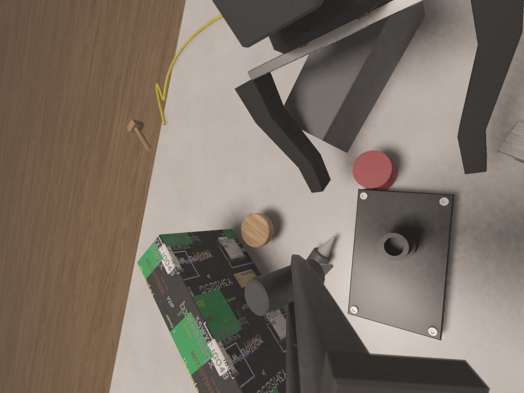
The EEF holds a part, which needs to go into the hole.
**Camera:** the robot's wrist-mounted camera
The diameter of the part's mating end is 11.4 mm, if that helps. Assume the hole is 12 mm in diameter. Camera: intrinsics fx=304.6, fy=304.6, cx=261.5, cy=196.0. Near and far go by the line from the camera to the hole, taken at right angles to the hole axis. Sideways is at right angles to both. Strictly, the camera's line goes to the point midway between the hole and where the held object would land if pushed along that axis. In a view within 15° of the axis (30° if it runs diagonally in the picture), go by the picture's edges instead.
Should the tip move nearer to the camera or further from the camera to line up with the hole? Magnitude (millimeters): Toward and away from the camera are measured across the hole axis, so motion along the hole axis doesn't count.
31.2 mm nearer

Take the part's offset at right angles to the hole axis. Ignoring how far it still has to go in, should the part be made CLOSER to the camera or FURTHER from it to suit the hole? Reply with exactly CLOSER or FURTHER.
CLOSER

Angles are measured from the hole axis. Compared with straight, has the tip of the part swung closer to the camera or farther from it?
closer
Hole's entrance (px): (393, 246)
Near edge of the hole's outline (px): (402, 242)
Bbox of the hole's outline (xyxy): [383, 237, 403, 256]
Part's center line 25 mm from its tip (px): (305, 276)
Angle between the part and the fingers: 48°
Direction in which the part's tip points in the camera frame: [0.74, -0.10, 0.66]

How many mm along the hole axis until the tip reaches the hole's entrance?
Unclear from nearly end-on: probably 13 to 35 mm. A look from the side would help.
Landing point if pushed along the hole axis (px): (348, 258)
